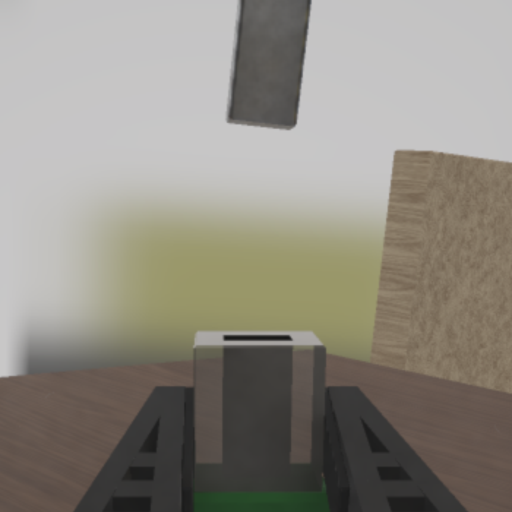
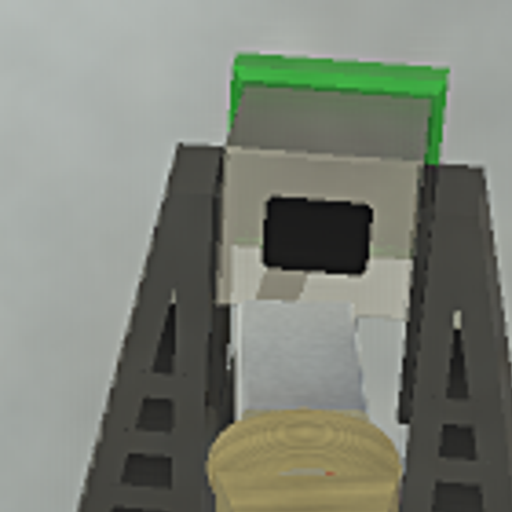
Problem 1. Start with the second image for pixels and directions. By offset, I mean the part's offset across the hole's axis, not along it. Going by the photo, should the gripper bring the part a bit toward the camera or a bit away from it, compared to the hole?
A bit away from the camera, 1 mm.
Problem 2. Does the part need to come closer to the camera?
No.
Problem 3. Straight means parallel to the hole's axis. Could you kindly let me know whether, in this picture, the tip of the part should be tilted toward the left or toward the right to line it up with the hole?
The tip should be tilted toward the right.
